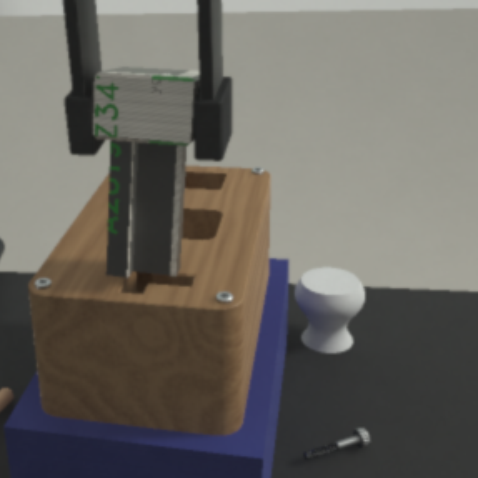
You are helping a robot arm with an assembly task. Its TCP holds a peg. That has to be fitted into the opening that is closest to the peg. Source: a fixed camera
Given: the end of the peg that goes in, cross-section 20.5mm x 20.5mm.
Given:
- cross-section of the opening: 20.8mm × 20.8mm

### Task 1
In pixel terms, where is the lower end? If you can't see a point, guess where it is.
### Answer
(146, 269)
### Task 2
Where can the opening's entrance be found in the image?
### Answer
(159, 278)
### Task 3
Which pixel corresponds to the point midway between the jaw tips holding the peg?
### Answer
(152, 143)
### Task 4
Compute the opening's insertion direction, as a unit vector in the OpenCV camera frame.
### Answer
[0.05, 0.92, 0.39]
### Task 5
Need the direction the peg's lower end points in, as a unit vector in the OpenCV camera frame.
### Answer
[-0.04, 0.97, 0.23]
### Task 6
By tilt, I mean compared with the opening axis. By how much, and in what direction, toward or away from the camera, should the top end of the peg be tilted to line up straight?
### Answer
9.5° toward the camera
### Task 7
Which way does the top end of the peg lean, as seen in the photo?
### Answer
Right
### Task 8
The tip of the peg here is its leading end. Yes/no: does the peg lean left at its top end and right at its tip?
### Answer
no
